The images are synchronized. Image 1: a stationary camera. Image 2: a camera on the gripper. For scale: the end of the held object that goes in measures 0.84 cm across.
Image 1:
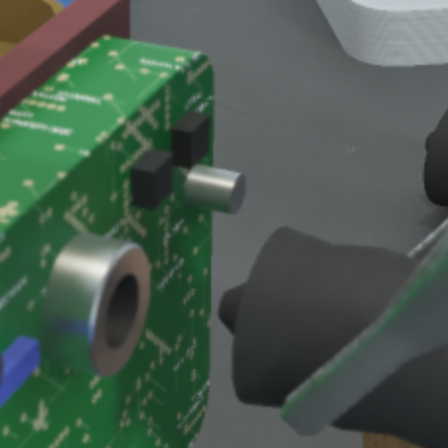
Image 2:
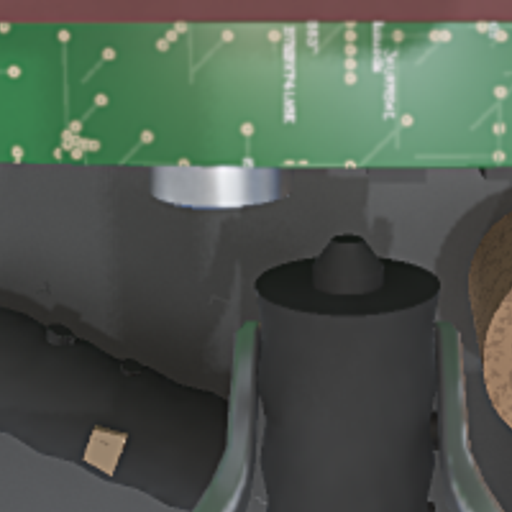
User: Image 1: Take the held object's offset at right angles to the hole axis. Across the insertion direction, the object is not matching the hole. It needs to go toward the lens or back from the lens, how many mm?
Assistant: Toward the lens, 14.5 mm.

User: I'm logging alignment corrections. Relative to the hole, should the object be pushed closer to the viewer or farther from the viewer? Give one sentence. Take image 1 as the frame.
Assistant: It should be pushed closer to the viewer.

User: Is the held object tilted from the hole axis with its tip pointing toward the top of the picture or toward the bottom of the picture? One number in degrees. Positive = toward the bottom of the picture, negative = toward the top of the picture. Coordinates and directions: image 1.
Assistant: 0
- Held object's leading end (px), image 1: (224,305)
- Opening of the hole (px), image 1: (122,311)
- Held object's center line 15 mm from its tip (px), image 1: (343,333)
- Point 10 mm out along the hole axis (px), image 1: (202,331)
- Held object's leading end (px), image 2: (347,239)
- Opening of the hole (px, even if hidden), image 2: (221,191)
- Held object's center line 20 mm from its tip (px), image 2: (347,392)
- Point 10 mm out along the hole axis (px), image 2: (224,276)
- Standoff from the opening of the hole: 6.9 mm
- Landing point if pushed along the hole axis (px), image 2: (347,182)
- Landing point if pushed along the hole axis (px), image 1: (172,292)
